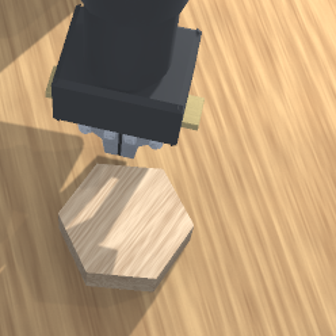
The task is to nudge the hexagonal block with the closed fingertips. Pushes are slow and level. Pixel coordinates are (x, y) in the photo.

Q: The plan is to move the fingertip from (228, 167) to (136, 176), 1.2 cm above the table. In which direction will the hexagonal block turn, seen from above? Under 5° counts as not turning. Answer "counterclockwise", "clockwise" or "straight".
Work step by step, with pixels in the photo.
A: In the photo, it goes mostly left.
The center of mass is at (125, 227).
The push's line passes above the center of mass.
Pushing left, above the center of mass, turns it counterclockwise.
Answer: counterclockwise
